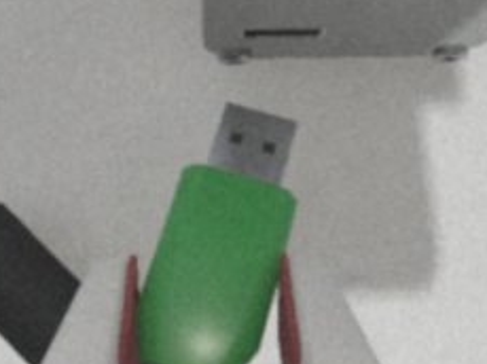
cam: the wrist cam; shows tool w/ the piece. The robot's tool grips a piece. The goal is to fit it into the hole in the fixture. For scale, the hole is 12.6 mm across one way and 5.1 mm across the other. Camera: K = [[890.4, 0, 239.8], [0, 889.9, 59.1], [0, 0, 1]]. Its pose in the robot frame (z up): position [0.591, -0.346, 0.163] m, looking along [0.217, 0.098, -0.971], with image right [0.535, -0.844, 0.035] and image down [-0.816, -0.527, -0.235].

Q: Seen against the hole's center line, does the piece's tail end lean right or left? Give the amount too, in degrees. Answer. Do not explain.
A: left, 16.4°
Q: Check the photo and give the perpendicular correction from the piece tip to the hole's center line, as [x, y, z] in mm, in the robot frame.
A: [2.1, -3.2, 0.0]
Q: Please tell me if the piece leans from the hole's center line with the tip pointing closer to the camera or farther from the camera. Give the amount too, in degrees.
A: farther, 16.0°
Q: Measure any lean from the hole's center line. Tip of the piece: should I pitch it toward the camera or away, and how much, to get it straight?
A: Toward, 16.0°
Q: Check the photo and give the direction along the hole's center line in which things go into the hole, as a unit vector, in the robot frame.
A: [0.83, 0.56, 0.00]
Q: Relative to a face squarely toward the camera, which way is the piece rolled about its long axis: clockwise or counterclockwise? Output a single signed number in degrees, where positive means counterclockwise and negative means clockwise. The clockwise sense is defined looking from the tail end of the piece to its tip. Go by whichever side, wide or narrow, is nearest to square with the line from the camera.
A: +1.9
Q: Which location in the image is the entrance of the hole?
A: [282, 32]
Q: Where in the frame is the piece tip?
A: [260, 116]
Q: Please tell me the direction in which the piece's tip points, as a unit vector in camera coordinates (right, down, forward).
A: [0.27, -0.84, 0.46]
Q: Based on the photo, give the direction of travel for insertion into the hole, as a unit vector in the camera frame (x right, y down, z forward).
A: [-0.02, -0.97, 0.23]
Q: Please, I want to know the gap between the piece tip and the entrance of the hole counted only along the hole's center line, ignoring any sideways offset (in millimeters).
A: 13.8 mm
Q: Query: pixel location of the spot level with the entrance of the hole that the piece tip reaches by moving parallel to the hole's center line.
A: [258, 33]
